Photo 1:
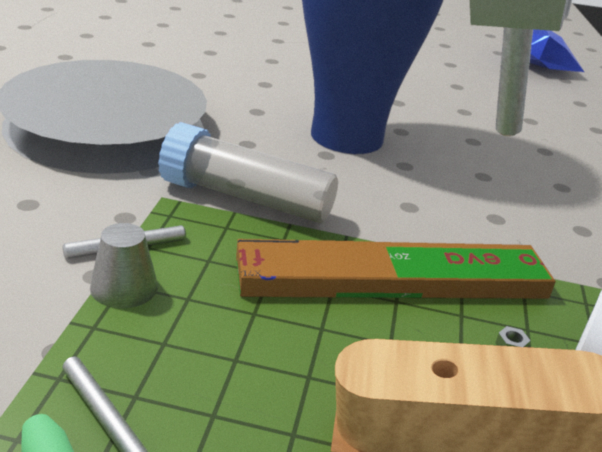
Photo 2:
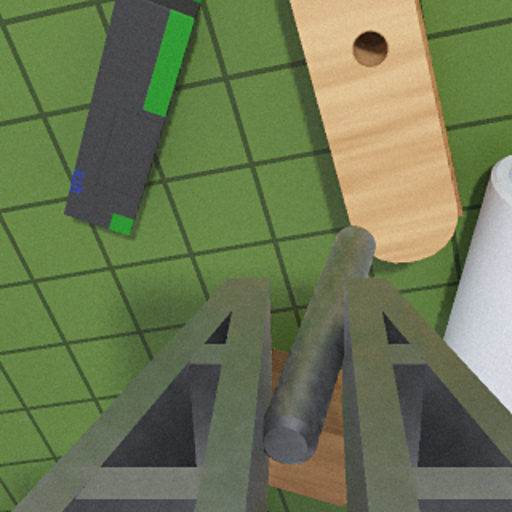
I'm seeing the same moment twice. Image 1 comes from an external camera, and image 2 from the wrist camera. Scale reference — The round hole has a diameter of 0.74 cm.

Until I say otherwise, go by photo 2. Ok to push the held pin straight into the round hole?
No. Tilt the held pin's tail end 5.9 degrees right, pivoting on its leading end. Shift the held pin 10.0 mm toward the top of the picture. Then push it straight in.
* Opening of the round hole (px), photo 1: (445, 368)
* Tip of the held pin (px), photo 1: (508, 131)
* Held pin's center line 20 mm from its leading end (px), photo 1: (516, 48)
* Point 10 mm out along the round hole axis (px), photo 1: (447, 341)
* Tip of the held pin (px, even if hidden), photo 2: (356, 242)
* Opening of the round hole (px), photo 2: (370, 49)
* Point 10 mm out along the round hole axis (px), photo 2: (368, 61)
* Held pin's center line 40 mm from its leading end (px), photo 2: (299, 404)
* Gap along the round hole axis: 74.7 mm
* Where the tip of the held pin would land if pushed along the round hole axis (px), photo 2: (370, 97)
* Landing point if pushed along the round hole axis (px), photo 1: (480, 376)
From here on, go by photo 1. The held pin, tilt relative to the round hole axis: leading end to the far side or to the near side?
Far side
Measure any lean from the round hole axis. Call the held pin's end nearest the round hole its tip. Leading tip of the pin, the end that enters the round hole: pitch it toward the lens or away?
Toward the lens
